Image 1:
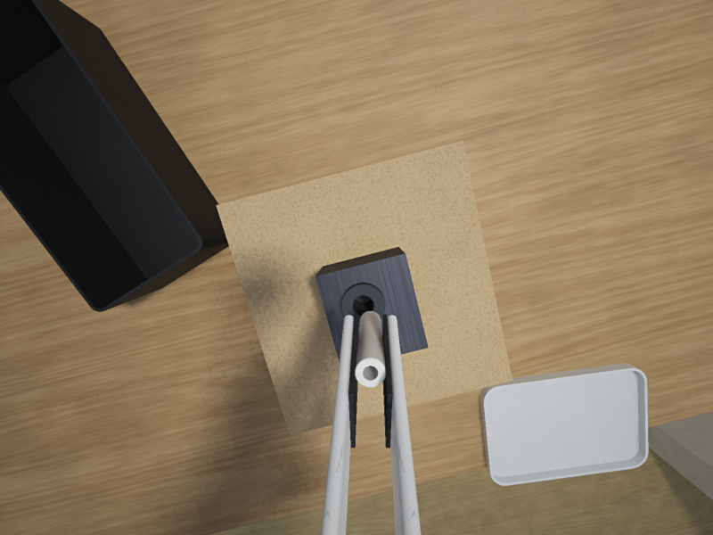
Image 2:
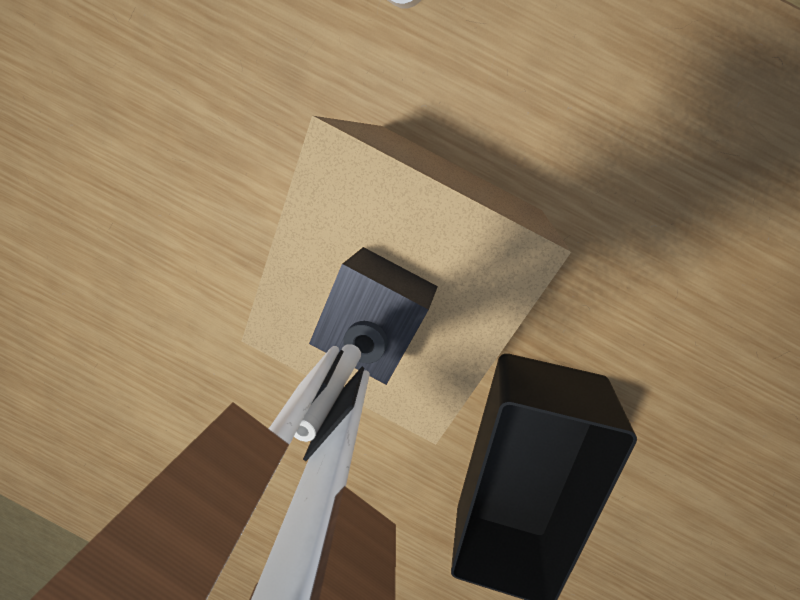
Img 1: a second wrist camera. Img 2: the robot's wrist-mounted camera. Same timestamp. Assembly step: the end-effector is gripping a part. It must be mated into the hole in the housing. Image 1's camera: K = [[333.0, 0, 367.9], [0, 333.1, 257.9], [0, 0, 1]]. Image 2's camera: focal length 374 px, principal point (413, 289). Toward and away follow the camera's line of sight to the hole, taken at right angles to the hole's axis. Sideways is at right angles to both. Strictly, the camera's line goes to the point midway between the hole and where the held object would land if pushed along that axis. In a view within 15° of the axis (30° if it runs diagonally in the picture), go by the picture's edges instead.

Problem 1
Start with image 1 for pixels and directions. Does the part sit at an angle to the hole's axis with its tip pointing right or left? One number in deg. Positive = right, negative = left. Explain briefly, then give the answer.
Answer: Tip at (370, 321)
30 mm back along its center line: (370, 348)
If it were straight, that would be at (372, 349)
The difference has a component of 1.9 px left
At about 2.87 px/mm, that's 1.9 / 2.87 = 0.7 mm
Its back end leans asin(0.7 / 30) = 1° that way, so its tip points right
Final answer: +1
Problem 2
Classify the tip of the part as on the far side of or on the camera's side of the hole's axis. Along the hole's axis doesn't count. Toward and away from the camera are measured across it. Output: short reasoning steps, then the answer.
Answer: Image 1: tip at (370, 321), hole at (363, 306)
Image 2: tip at (351, 353), hole at (363, 344)
Let g be the gap along the axis, d the offset away from image 1's camera, and s the offset to the right in image 1
s ≈ 3.0 mm
In image 1 it looks 6.5 mm out along the axis: 0.28 g + 0.96 d - 0.03 s = 6.5
In image 2 it looks 6.0 mm out along the axis: 0.58 g - 0.81 d - 0.1 s = 6.0
Solving: g = 14.5 mm, d = 2.6 mm
Final answer: far side
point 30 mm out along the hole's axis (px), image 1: (363, 328)
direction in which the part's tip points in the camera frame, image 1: [0.01, -0.13, 0.99]
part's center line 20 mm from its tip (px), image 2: (334, 380)
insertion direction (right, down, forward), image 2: [0.20, -0.36, 0.91]
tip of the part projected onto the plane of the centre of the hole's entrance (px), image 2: (361, 337)
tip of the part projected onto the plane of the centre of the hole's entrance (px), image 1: (369, 311)
